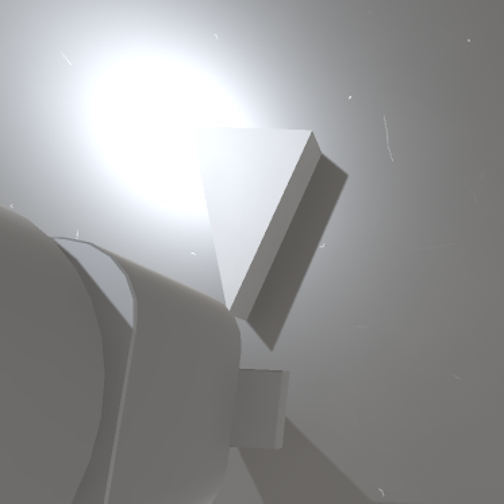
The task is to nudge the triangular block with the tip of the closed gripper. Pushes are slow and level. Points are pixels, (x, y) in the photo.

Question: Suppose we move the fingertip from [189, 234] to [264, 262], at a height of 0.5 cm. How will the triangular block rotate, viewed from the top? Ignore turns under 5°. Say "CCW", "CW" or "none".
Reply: CCW

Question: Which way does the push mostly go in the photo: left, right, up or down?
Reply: right
